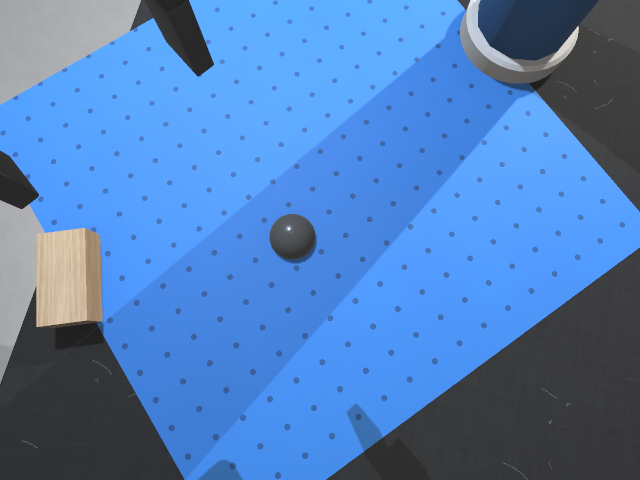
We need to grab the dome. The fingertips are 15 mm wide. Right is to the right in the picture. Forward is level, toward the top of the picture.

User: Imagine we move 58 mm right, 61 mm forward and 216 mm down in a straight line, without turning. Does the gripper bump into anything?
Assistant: Yes
